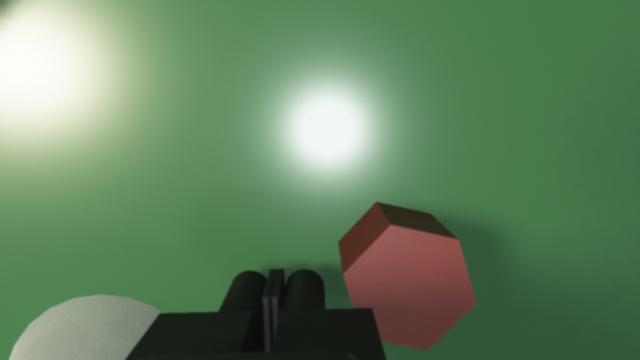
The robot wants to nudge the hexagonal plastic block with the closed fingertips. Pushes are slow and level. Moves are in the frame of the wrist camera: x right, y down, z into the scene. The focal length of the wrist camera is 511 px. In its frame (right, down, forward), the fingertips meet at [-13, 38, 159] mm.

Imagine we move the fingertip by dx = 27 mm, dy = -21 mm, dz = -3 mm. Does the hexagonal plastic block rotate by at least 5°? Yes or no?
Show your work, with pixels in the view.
The push goes from [278, 303] to [367, 237].
In the view, it goes mostly right.
The center of mass is at [400, 269]. Projected to the push's height, it's at [396, 261].
The push's line passes above the center of mass.
Pushing right, above the center of mass, turns it clockwise.
Answer: Yes
